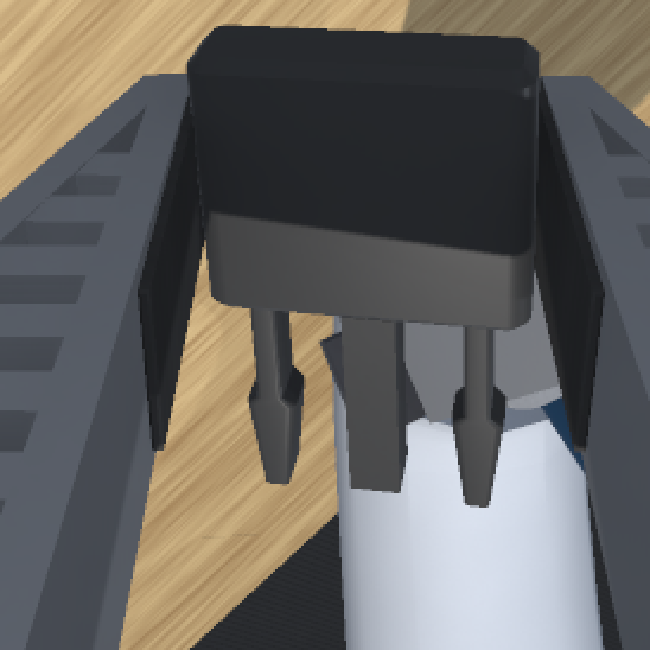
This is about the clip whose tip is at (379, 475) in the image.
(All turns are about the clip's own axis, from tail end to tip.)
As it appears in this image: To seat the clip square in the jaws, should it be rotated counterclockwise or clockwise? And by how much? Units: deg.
Counterclockwise, 10 deg
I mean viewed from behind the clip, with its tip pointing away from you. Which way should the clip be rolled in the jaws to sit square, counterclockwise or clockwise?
Counterclockwise
